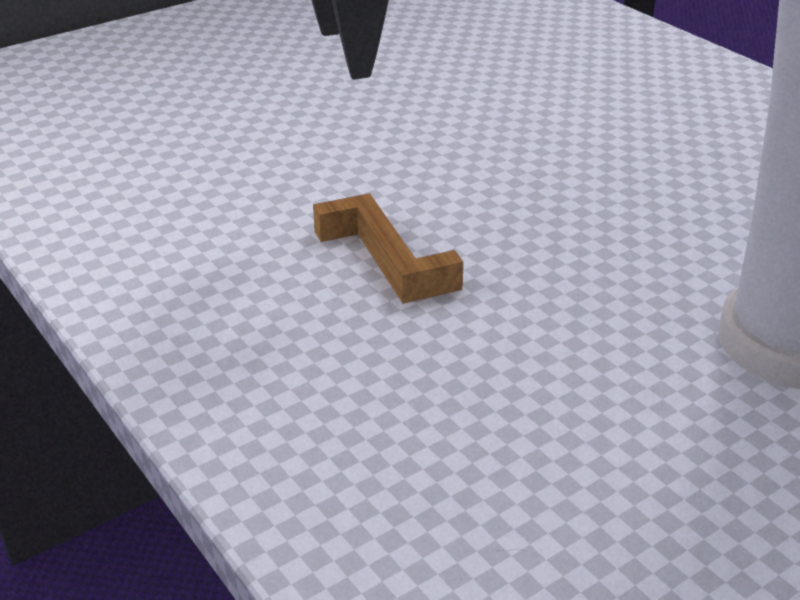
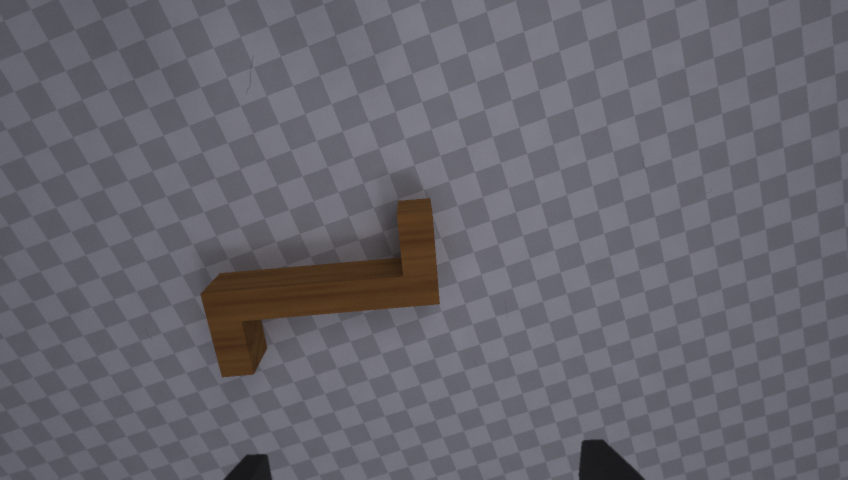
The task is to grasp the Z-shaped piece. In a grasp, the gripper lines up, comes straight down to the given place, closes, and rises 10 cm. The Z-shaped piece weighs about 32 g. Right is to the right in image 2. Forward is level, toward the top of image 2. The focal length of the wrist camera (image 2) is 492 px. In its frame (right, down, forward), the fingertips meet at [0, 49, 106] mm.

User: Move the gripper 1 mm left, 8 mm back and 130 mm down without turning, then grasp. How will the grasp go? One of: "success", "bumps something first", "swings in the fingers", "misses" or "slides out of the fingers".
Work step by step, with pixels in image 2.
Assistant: Open fingertips: [345, 270] and [487, 264]
Their height above the table: 3 mm
Way in: a finger hits the Z-shaped piece at [341, 296].
Answer: bumps something first
